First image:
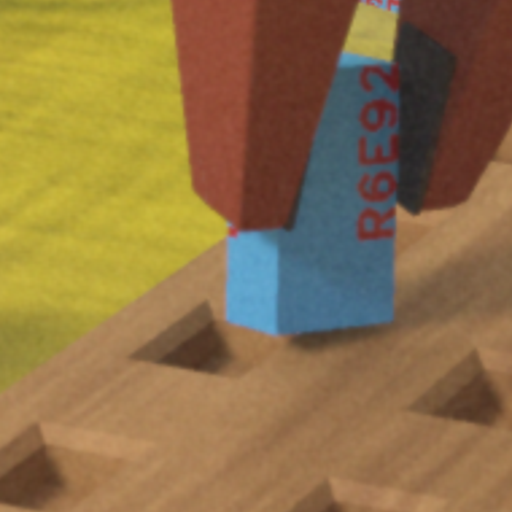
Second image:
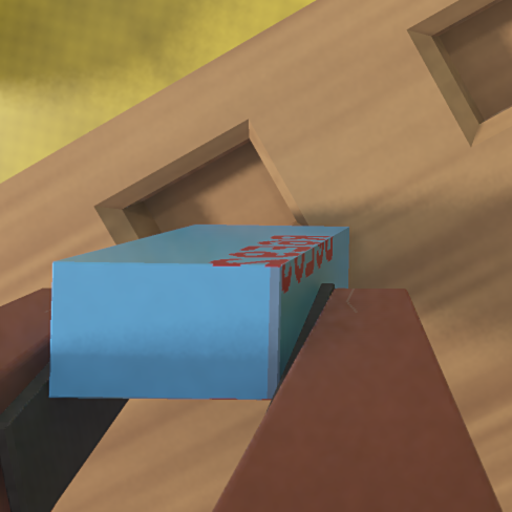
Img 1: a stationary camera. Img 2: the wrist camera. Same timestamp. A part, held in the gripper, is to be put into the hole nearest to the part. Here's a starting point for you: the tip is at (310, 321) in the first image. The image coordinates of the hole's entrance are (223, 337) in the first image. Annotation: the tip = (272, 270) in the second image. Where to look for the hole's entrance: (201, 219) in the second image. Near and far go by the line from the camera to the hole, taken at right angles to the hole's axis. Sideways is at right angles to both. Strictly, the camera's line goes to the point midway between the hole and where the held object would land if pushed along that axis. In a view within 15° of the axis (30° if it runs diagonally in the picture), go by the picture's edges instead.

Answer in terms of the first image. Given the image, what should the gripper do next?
Tilt the part's rear end 10° toward the viewer, pivoting on its tip. Turn it 29° anticlockwise, as seen from its rear end. Move the part 10.3 mm to the left and 0.9 mm toward the viewer. Then slide it straight in.
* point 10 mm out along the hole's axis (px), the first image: (223, 259)
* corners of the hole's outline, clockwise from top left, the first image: (145, 355), (214, 305), (298, 320), (232, 371)
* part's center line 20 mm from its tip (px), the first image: (313, 156)
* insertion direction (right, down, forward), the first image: [-0.06, 0.92, 0.38]
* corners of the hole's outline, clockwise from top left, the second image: (113, 212), (243, 139), (291, 225), (161, 295)
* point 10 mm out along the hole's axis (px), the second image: (157, 240)
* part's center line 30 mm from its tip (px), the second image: (171, 327)
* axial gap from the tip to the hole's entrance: 1.8 mm
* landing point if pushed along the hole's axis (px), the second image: (278, 266)
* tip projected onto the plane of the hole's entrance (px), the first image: (310, 335)
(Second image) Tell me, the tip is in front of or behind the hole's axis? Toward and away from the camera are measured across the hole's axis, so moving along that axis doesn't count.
in front
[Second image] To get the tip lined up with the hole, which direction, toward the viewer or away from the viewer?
away
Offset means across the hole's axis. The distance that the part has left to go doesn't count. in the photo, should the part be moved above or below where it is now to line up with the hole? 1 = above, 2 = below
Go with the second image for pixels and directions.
1
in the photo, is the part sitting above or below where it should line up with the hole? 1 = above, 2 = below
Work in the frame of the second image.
2
